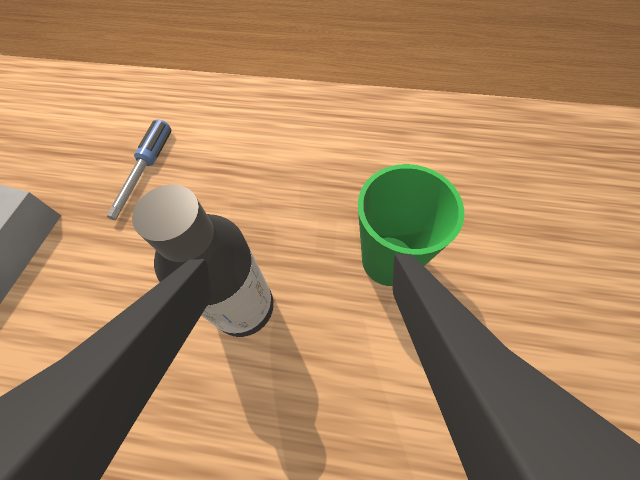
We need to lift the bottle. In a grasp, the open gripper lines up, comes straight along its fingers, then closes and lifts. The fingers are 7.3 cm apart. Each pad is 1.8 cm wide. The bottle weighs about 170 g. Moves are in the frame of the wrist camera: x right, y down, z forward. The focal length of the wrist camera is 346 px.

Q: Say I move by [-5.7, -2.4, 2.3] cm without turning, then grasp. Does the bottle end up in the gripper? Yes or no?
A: Yes

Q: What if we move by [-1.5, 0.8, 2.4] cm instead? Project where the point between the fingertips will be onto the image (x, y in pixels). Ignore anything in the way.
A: [272, 287]

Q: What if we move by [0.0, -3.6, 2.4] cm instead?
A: [303, 194]

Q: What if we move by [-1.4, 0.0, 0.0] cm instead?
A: [266, 276]

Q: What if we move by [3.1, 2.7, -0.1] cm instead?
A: [380, 344]
